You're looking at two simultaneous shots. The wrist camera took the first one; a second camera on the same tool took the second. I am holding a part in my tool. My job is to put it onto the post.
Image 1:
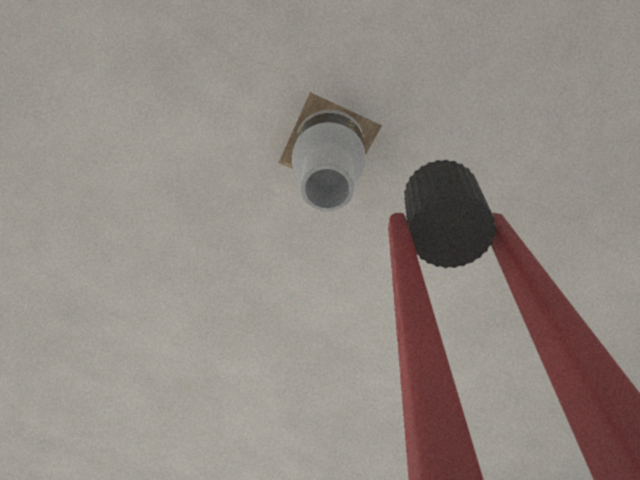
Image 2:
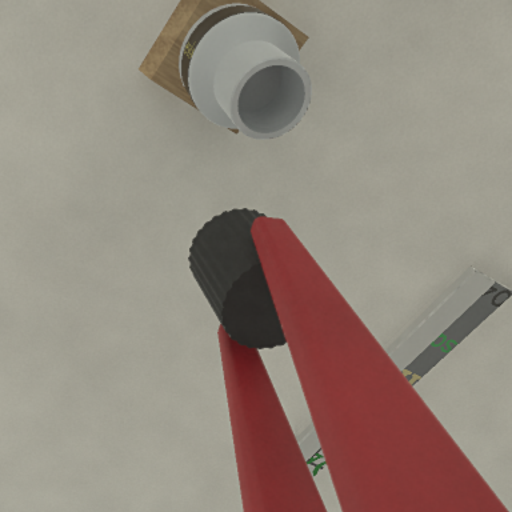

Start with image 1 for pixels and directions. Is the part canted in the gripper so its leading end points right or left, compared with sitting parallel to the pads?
right
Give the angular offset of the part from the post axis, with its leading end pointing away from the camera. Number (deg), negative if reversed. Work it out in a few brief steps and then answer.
Leading end at (440, 193)
20 mm back along its center line: (448, 221)
If it were straight, that would be at (452, 226)
The difference has a component of 4.7 px toward the camera
At about 2.75 px/mm, that's 4.7 / 2.75 = 1.7 mm
Its back end leans asin(1.7 / 20) = 5° that way, so its leading end points away from the camera
Answer: 5
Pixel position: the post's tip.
(327, 189)
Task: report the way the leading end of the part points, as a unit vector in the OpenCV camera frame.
[0.11, -0.50, 0.86]
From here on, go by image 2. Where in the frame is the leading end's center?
(233, 251)
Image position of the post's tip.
(271, 100)
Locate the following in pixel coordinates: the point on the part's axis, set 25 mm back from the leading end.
(271, 300)
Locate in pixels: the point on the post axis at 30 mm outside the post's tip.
(319, 147)
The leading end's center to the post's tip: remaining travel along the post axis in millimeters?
2.7 mm
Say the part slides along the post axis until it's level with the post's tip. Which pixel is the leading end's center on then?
(231, 246)
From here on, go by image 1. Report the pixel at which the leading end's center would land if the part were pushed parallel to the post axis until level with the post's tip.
(439, 189)
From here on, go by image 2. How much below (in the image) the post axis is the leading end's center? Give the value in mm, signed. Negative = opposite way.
38.3
